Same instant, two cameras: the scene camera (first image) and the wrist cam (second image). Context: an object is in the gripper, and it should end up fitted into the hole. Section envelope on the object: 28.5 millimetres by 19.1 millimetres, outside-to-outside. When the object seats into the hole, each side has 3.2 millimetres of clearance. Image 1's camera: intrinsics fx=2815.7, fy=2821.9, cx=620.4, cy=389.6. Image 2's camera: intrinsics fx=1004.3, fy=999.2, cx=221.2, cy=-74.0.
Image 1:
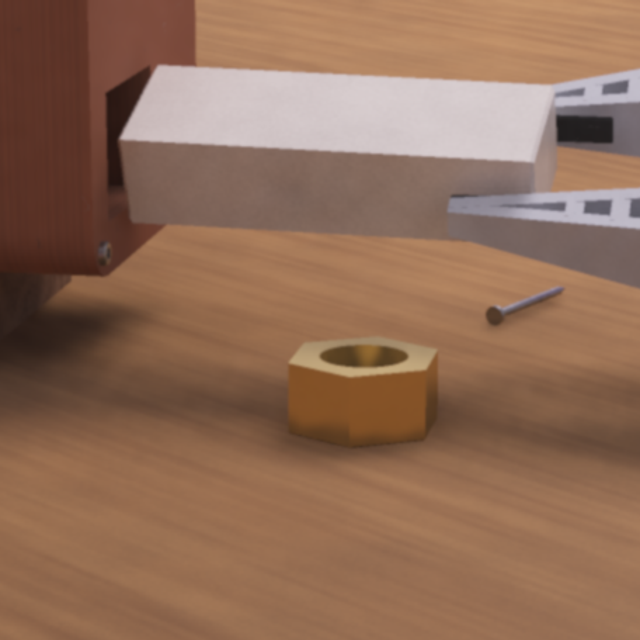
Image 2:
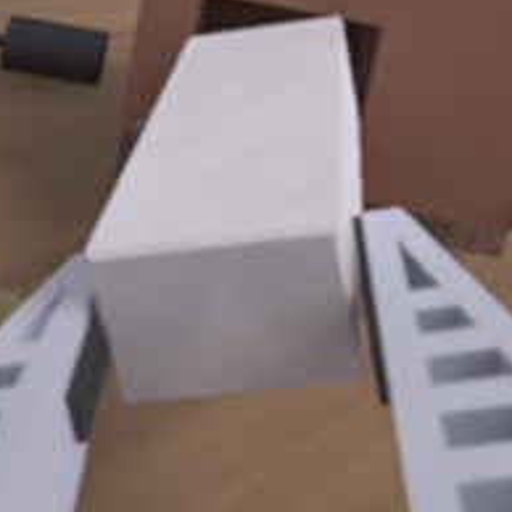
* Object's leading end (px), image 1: [141, 142]
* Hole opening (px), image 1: [129, 141]
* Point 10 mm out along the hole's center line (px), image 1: [179, 143]
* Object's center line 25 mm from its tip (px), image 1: [264, 149]
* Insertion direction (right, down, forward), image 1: [-1.00, -0.05, 0.08]
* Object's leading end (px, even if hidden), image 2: [273, 74]
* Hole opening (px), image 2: [279, 71]
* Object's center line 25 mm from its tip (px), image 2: [263, 124]
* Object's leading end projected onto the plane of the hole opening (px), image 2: [273, 69]
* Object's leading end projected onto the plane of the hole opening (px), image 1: [128, 142]

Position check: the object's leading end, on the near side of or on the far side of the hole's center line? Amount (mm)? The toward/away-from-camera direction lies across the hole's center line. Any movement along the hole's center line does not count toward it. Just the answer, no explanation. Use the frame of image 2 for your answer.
0.2 mm to the near side

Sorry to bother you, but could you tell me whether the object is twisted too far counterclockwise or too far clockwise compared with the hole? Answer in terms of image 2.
Counterclockwise

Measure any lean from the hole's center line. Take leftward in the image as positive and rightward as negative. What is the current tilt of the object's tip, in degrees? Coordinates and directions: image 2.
-2°
